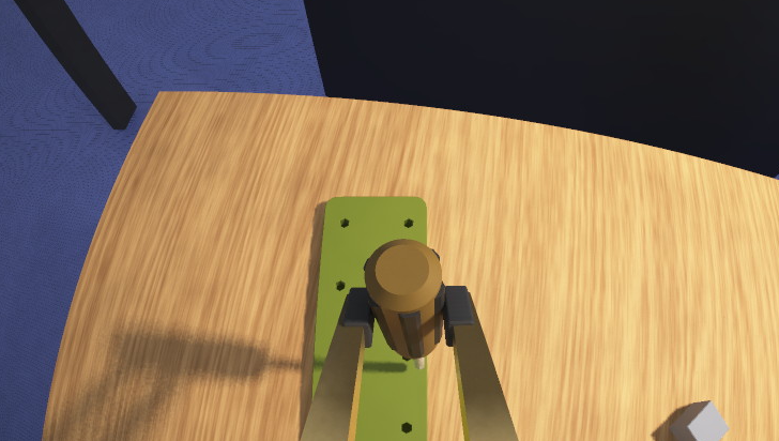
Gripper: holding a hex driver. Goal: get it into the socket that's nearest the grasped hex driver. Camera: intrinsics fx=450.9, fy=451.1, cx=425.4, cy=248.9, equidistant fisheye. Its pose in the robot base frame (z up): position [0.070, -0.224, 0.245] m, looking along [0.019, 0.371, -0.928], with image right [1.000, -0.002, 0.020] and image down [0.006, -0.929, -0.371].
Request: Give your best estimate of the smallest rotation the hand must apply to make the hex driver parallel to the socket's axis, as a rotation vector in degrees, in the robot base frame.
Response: [3, 2, 0]
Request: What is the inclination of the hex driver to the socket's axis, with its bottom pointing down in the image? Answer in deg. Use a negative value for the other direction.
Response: 2.8
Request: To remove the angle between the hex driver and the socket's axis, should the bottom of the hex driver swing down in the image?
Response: no
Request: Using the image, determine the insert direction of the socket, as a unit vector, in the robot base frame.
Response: [0.00, 0.00, -1.00]
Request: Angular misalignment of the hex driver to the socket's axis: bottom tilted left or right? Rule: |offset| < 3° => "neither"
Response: neither
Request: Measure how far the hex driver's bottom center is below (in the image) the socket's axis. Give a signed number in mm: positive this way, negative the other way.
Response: 6.2
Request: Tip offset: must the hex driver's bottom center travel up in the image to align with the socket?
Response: yes
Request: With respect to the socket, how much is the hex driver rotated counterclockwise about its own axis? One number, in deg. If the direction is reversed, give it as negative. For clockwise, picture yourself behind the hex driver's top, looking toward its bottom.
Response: 1.3
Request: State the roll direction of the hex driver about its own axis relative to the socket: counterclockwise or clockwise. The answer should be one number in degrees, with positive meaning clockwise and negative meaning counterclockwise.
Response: -1.3
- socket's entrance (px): (406, 355)
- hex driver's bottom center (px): (419, 365)
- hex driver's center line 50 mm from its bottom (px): (415, 343)
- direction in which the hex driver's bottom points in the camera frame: [0.02, 0.42, 0.91]
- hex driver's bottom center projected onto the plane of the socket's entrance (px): (419, 367)
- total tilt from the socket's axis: 3.5°
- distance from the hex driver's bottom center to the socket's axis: 9.3 mm
